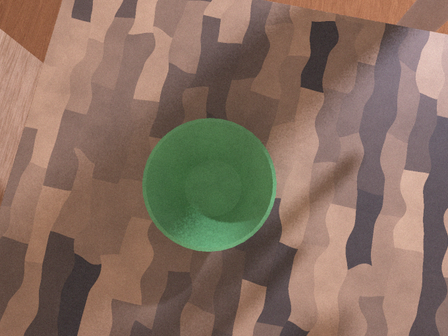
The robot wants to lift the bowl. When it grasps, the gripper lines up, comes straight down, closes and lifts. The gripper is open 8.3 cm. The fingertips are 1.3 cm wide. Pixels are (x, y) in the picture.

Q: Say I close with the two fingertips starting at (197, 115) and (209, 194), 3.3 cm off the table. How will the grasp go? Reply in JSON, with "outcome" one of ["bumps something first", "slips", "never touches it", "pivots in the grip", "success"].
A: {"outcome": "pivots in the grip"}
